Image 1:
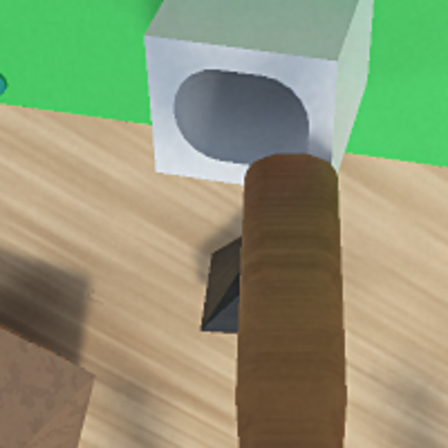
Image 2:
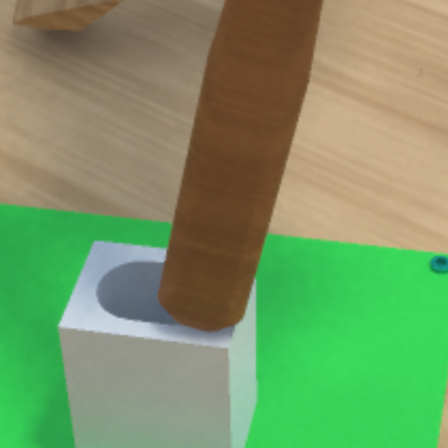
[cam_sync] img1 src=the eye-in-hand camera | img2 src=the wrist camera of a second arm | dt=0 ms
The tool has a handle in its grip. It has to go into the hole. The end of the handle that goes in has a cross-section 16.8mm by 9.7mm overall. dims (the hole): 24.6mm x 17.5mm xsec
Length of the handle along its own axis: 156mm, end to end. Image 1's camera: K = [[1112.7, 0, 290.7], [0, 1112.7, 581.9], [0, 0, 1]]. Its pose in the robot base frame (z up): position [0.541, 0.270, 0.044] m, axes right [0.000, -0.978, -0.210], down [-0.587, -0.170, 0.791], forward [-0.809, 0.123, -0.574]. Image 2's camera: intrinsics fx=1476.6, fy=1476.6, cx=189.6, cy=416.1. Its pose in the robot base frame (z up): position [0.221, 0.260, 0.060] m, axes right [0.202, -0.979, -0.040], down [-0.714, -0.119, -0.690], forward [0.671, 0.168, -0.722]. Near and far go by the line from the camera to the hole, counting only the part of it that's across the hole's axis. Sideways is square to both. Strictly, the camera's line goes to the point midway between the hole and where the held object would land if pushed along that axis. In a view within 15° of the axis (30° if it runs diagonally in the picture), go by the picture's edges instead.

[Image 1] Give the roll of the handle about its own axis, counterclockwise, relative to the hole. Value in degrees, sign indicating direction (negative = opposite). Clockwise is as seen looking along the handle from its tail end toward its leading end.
+1.1
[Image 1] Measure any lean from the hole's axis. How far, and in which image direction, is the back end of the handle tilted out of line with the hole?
11.6° to the right
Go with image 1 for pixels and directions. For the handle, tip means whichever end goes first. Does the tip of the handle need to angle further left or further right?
Further right
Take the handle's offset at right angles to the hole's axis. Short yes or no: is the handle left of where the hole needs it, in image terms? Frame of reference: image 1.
No
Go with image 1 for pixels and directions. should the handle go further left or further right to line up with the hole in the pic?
further left
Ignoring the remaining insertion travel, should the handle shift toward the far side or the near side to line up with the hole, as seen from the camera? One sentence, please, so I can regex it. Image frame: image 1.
It should shift toward the near side.
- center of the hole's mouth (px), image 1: [241, 120]
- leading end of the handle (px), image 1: [291, 167]
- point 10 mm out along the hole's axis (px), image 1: [227, 152]
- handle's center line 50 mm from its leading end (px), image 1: [291, 363]
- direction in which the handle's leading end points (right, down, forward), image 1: [0.00, -0.82, 0.58]
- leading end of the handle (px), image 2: [197, 318]
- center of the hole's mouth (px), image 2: [158, 292]
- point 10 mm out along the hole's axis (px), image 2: [155, 252]
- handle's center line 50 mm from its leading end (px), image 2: [248, 107]
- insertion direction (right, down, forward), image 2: [0.04, 0.69, 0.72]
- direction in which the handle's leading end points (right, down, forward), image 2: [-0.16, 0.64, 0.75]
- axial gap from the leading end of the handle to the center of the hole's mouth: 1 mm
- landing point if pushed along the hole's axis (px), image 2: [198, 322]
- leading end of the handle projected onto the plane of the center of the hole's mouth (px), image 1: [292, 163]
